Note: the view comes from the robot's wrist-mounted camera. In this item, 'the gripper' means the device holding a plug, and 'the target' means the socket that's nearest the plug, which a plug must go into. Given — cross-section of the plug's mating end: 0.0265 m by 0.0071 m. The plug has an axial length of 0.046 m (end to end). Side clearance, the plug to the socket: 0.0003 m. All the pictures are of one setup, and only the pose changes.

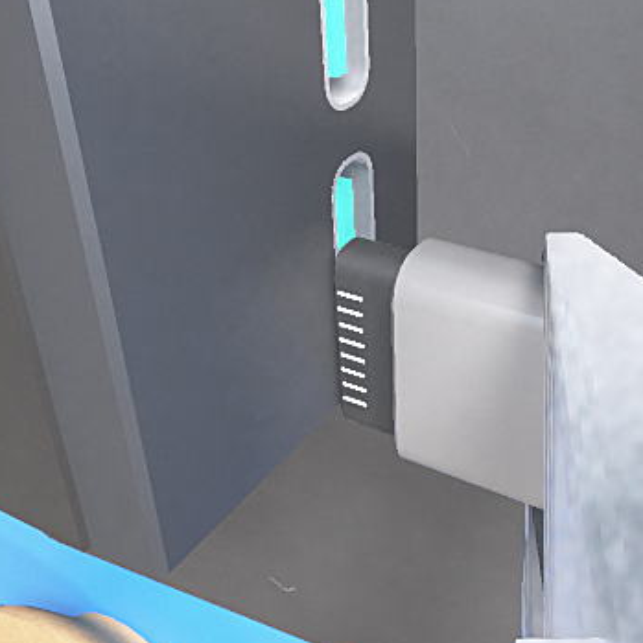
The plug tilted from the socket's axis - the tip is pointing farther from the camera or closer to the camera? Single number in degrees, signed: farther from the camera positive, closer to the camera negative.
0
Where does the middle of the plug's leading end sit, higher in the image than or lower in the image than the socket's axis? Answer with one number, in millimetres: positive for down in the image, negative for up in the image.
9
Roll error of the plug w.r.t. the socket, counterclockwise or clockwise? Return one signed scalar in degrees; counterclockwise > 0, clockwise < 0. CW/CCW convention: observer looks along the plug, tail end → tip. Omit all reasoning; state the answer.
0
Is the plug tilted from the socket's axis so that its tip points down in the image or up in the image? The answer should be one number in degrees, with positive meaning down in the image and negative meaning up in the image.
0
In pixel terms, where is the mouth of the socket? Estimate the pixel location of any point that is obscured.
(356, 261)
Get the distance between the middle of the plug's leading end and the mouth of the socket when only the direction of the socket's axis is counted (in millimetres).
1 mm

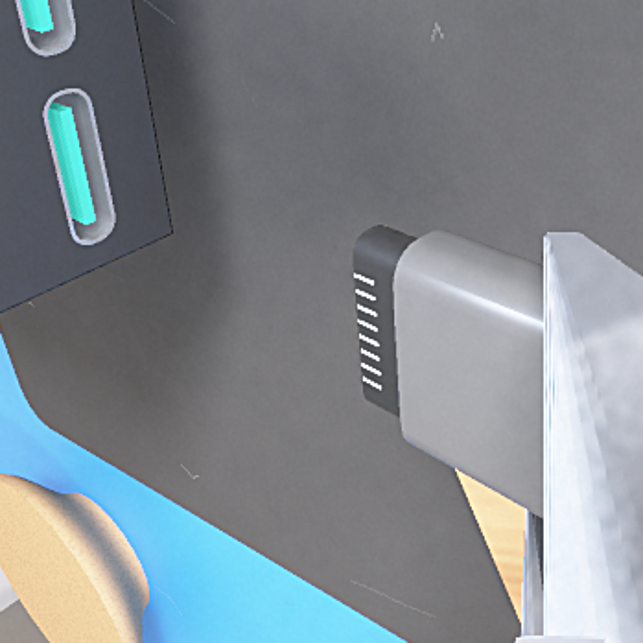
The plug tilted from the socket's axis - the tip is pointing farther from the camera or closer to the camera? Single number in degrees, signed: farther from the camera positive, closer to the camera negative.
5
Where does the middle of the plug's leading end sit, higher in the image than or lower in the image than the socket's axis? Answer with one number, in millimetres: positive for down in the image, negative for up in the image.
2
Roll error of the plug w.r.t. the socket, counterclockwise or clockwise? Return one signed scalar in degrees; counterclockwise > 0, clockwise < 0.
-1
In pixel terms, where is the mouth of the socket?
(81, 169)
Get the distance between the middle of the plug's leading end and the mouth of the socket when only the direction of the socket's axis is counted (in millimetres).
68 mm

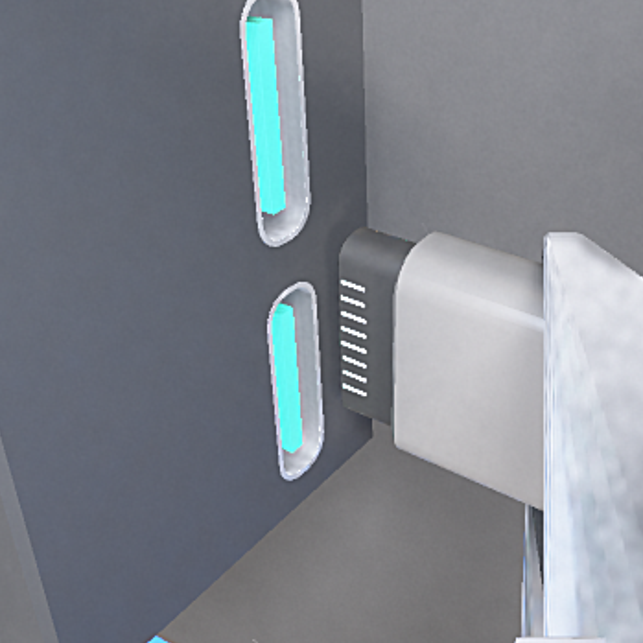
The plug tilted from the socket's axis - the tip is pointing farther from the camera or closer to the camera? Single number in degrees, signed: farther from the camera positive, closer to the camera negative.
-3
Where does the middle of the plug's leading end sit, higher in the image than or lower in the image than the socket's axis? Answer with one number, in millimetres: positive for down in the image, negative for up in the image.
-10
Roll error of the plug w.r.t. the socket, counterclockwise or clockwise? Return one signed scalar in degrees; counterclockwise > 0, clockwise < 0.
1
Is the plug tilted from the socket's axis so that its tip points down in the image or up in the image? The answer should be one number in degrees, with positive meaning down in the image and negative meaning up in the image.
-1
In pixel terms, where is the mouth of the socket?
(297, 385)
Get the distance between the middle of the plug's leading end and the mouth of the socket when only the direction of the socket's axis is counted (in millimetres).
3 mm

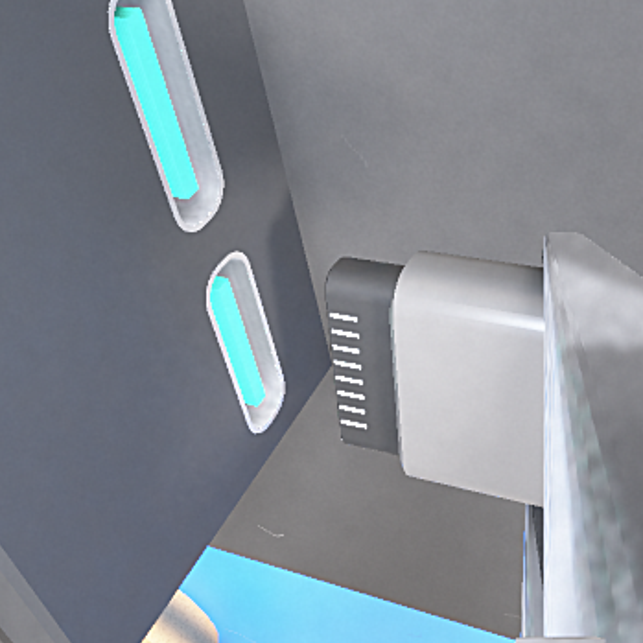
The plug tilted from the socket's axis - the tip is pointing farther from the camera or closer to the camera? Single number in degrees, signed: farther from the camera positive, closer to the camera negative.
-2
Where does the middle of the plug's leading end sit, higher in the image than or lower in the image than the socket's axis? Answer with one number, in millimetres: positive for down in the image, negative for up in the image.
-2
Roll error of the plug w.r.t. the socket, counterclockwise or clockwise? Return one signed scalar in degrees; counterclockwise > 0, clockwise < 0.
-12
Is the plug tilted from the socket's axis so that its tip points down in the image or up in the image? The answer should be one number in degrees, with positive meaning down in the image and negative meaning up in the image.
4
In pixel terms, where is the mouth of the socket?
(248, 347)
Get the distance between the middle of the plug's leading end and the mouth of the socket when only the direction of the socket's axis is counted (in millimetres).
12 mm

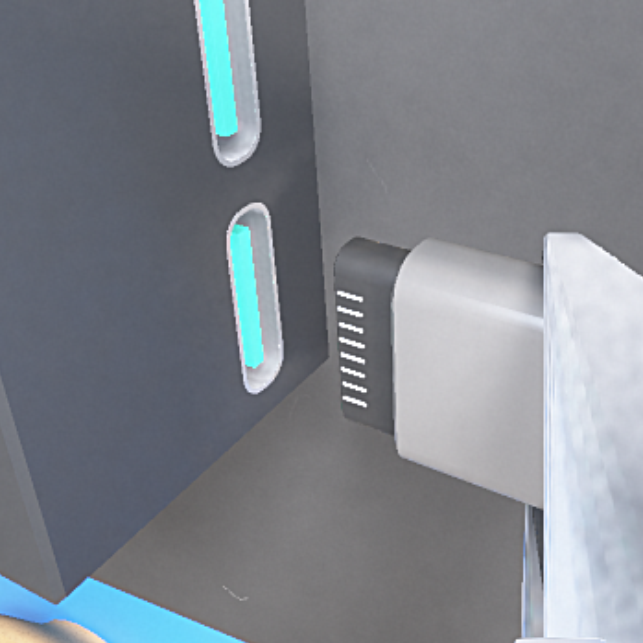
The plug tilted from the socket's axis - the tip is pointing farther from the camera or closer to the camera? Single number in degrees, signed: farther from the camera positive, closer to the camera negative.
0
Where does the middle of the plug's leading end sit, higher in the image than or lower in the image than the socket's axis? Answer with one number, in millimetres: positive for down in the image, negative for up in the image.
0
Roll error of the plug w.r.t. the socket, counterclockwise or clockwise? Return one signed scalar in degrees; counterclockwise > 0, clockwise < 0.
0
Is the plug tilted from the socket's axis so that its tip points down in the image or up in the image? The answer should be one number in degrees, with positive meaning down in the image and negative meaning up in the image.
0
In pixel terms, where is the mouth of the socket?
(256, 301)
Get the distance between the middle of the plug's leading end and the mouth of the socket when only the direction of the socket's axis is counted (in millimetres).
15 mm

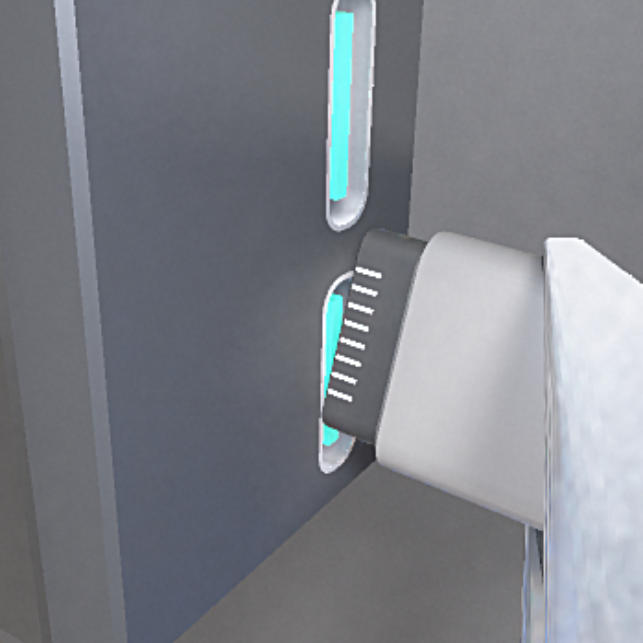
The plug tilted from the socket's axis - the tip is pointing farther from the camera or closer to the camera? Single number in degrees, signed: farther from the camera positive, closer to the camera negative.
1
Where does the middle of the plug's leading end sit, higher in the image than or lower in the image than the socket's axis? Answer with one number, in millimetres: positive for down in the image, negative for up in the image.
-6
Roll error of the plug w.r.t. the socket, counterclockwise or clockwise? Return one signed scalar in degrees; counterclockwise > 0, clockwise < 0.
-19
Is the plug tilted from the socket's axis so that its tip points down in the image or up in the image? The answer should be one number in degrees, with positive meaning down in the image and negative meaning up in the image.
-1
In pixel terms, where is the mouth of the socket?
(340, 375)
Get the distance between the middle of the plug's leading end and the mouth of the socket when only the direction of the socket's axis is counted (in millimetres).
0 mm
